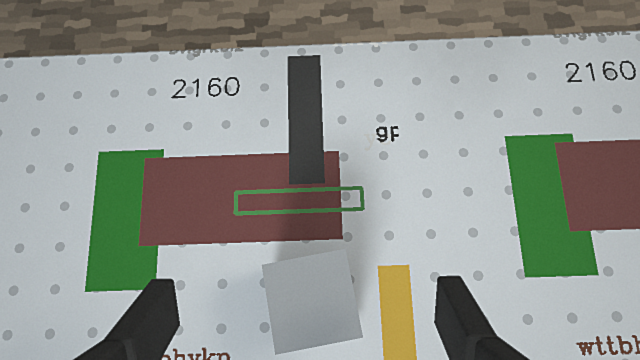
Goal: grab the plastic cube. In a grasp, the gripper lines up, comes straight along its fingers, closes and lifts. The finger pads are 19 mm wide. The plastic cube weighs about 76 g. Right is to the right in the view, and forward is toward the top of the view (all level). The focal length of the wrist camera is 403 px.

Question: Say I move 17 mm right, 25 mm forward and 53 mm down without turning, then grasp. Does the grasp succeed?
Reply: Yes

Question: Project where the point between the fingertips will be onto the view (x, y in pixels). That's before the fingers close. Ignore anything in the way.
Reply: (344, 247)

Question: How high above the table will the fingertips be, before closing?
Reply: 37 mm
